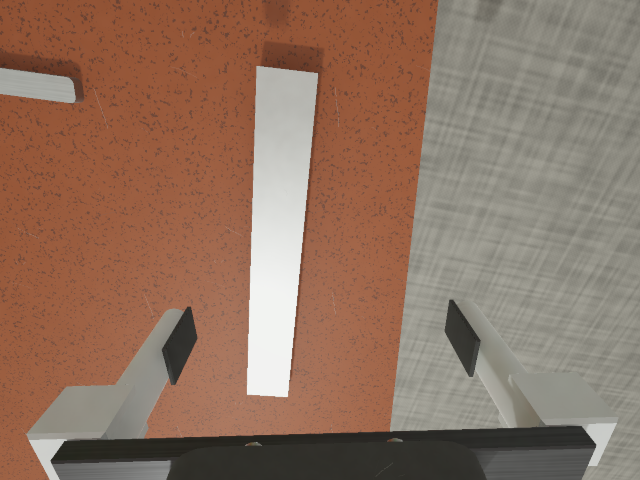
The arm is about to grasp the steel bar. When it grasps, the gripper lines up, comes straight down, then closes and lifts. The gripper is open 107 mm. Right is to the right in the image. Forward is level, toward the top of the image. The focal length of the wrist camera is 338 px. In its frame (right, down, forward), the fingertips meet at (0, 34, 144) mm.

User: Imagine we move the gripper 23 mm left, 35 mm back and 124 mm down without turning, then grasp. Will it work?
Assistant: Yes.

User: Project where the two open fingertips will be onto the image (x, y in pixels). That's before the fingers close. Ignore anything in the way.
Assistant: (222, 261) and (356, 258)
